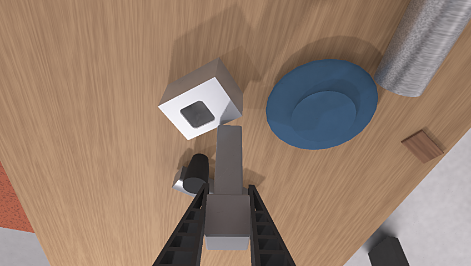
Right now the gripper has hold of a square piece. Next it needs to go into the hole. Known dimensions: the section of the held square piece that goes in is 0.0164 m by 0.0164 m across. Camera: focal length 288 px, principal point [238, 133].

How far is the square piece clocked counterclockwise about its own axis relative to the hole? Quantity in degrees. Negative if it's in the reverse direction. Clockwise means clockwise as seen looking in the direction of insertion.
-32.9
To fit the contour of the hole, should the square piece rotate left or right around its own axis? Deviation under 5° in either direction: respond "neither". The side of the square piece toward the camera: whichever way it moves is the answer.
Left
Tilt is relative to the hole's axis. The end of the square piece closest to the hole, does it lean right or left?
It leans left.
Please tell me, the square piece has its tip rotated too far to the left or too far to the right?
Too far to the left.
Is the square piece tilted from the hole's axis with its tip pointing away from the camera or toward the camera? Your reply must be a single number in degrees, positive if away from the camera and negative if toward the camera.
-10.7
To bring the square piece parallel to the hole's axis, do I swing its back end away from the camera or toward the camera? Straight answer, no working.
Toward
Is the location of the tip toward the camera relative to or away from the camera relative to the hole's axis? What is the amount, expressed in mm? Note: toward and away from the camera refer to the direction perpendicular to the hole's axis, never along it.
9.0 mm away
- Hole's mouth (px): [197, 115]
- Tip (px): [229, 133]
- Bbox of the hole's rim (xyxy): [179, 100, 215, 129]
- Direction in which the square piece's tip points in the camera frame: [0.00, -0.78, 0.63]
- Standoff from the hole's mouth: 2.1 mm
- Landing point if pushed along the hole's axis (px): [229, 131]
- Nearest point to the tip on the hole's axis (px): [197, 117]
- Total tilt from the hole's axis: 11.6°
